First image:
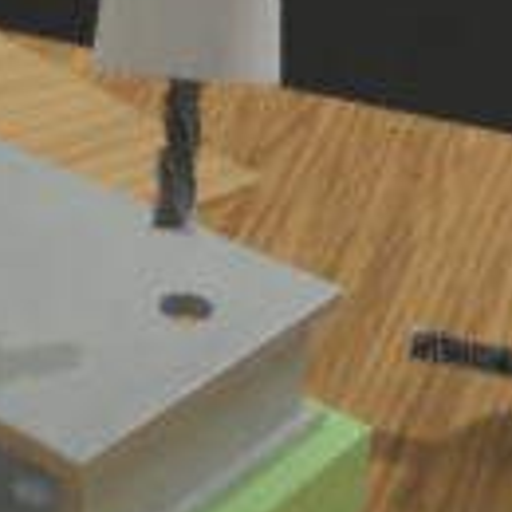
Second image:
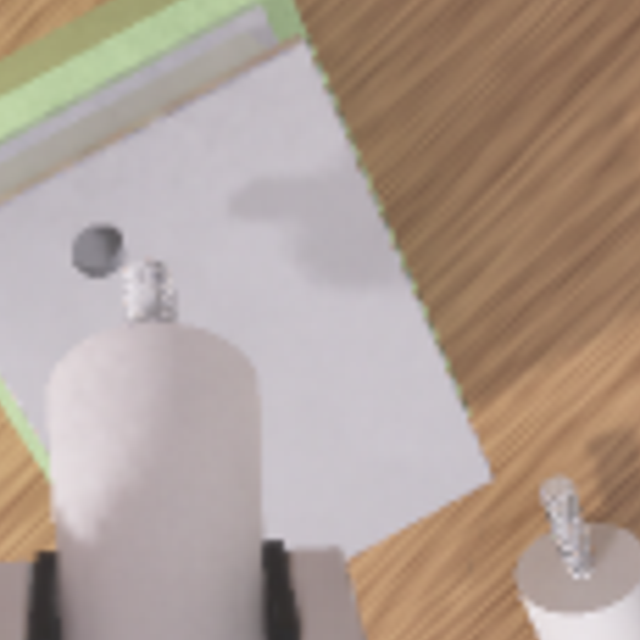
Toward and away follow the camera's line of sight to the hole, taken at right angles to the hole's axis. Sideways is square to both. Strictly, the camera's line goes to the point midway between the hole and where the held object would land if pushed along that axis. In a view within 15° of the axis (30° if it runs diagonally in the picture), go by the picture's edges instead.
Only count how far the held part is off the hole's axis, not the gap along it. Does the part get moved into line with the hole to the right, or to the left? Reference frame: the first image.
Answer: right
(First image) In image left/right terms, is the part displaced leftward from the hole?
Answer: Yes
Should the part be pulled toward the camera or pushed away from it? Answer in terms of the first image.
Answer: pushed
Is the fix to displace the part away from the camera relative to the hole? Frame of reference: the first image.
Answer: Yes
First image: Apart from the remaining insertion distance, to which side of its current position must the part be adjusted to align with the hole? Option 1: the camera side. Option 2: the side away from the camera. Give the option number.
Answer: 2
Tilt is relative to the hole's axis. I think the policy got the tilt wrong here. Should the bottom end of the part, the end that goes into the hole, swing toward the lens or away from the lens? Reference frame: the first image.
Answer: away
